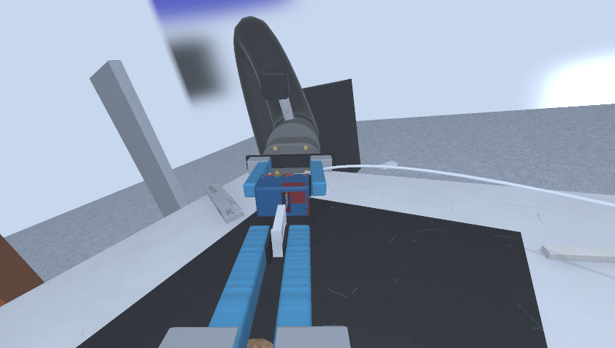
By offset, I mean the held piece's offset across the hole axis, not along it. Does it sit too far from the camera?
Yes.
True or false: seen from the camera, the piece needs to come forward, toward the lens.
True
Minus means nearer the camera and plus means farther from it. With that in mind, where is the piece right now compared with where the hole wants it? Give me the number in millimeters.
+1.5 mm
